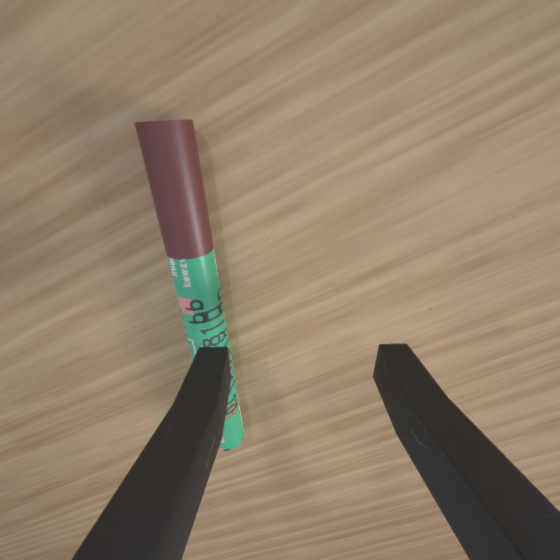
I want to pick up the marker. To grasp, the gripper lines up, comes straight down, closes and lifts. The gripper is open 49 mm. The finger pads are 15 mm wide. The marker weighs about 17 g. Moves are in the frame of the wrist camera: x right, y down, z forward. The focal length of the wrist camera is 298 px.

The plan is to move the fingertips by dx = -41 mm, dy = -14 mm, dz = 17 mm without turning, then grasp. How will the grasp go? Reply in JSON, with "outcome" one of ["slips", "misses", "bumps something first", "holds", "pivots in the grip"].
{"outcome": "holds"}

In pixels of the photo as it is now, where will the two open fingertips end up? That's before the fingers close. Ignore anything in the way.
(131, 315) and (257, 313)

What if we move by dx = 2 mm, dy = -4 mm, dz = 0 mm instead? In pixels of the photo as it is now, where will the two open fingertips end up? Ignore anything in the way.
(235, 352) and (381, 349)

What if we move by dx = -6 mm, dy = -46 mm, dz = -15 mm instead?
(201, 218) and (371, 217)
